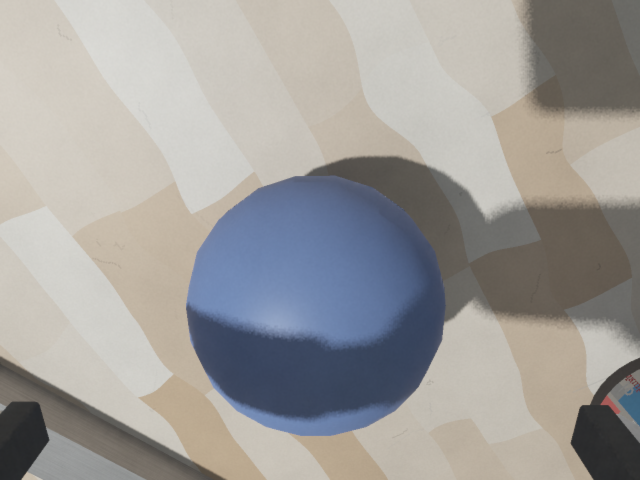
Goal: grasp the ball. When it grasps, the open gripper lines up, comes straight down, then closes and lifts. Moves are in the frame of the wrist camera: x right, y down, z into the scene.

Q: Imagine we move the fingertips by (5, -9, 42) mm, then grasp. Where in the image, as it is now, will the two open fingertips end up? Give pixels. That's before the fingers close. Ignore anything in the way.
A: (158, 327) and (507, 328)

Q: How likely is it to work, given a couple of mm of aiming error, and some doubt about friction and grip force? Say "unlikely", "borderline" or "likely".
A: likely
